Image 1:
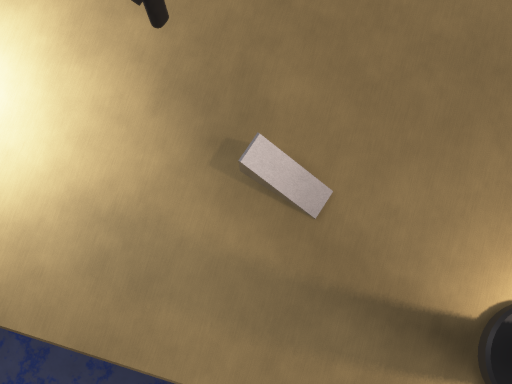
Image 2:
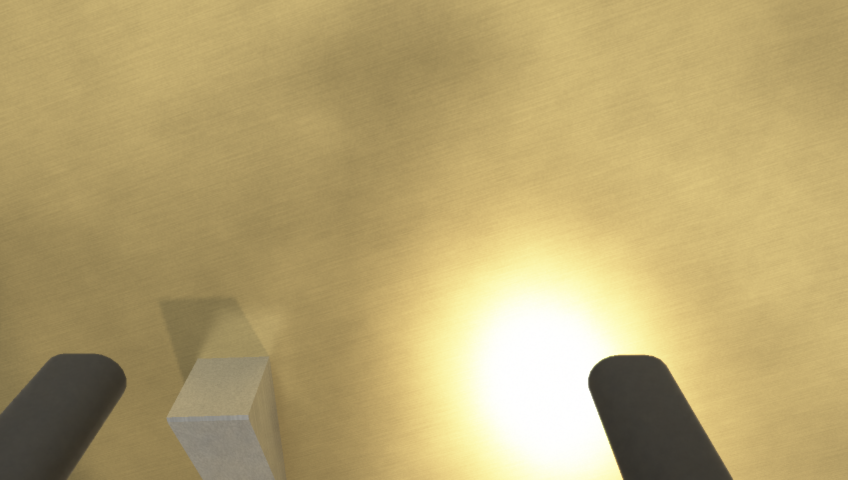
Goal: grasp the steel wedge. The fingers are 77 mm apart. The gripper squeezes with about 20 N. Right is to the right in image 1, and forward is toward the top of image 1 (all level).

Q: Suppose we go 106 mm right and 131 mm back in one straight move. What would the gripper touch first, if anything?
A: Nothing
